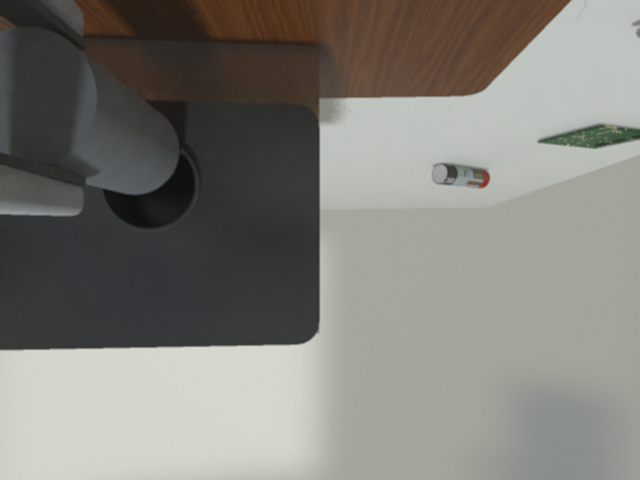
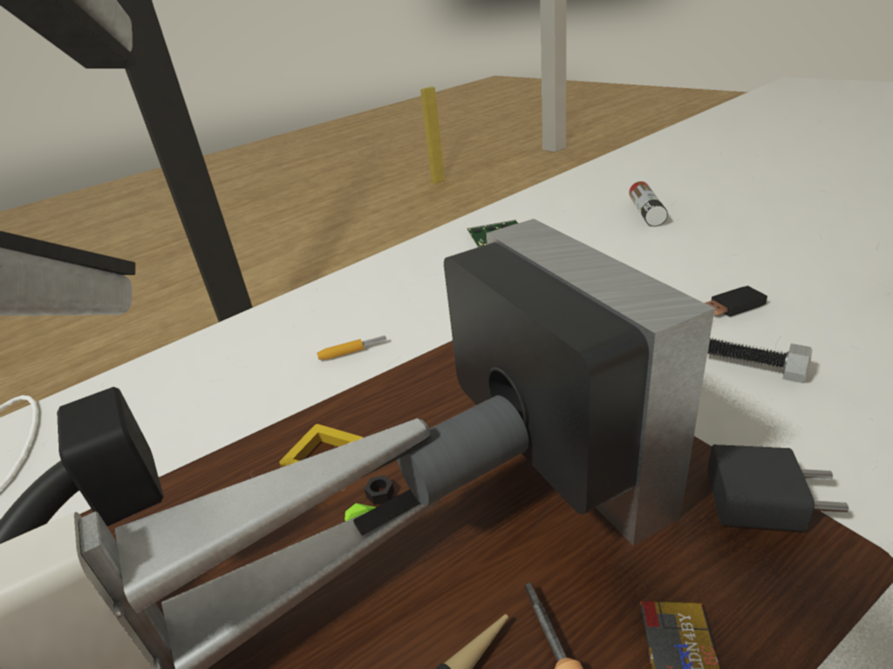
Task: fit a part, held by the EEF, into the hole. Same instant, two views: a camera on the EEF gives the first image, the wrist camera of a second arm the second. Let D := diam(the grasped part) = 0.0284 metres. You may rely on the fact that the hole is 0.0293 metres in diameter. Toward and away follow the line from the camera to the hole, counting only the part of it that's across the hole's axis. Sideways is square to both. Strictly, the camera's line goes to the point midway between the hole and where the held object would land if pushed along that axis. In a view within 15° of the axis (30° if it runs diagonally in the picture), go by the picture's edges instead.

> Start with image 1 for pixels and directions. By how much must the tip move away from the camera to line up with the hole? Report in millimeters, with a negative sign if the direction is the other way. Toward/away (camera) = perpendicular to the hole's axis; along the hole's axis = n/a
-8.3
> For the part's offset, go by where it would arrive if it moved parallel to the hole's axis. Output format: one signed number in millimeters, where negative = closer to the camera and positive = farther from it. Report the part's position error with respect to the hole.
8.3
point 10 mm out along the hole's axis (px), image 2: (486, 408)
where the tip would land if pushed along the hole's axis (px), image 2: (511, 422)
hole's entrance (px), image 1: (149, 183)
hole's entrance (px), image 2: (505, 400)
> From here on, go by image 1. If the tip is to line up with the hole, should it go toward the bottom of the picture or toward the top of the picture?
down
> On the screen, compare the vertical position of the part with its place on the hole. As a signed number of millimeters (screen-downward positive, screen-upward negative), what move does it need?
+7.5 mm
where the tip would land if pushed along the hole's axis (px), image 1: (136, 150)
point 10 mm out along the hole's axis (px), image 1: (138, 179)
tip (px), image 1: (134, 149)
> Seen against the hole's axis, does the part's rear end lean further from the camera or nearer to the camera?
further
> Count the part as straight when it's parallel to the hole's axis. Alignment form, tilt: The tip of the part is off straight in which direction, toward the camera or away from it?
The tip is off straight by 4° toward the camera.
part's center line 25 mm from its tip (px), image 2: (463, 447)
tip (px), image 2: (509, 424)
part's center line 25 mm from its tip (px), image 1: (94, 130)
